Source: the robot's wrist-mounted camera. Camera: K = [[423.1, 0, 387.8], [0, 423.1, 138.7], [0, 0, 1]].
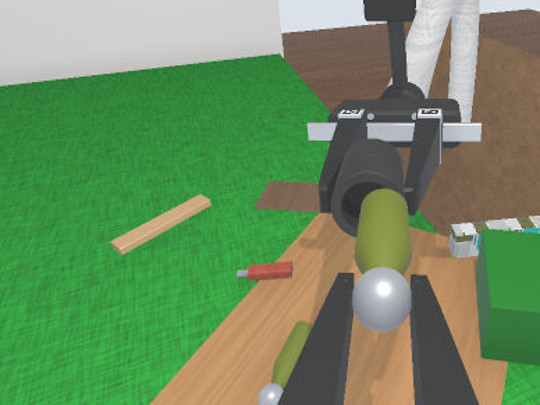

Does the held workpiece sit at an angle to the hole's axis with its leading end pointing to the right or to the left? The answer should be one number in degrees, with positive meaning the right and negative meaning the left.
0
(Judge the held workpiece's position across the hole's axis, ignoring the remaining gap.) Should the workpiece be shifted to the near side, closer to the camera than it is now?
No
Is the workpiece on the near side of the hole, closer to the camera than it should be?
Yes
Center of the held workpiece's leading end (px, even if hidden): (384, 209)
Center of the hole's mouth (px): (368, 207)
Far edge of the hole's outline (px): (366, 231)
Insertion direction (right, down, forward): [0.00, -0.30, 0.95]
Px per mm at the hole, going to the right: 2.1
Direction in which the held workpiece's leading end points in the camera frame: [0.00, -0.30, 0.95]
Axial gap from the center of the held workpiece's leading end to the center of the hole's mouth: 6.0 mm
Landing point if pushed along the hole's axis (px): (384, 204)
